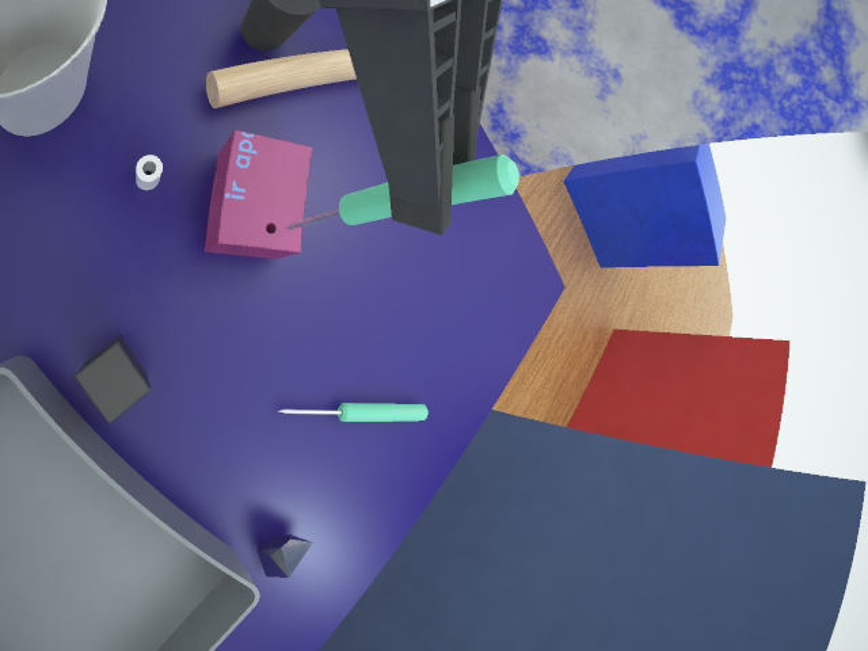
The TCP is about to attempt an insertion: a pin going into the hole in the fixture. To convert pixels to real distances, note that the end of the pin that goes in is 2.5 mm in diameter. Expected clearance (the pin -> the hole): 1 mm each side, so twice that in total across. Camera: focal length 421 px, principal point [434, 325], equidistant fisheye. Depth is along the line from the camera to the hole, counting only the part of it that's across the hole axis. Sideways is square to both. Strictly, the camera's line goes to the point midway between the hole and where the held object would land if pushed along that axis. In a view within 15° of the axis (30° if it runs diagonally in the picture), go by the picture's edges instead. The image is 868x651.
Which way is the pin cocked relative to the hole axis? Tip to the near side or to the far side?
near side

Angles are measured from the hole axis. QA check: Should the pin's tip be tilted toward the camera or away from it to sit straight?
The tip should be tilted 13° away from the camera.

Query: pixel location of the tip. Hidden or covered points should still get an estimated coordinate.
[286, 228]

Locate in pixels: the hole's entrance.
[271, 228]

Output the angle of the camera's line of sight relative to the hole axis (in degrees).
21 deg

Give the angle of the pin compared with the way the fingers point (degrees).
61 deg

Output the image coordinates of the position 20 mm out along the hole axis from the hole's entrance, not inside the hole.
[287, 220]

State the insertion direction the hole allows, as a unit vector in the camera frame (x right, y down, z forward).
[-0.65, -0.05, 0.75]

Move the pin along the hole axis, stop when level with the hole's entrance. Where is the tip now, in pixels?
[274, 232]
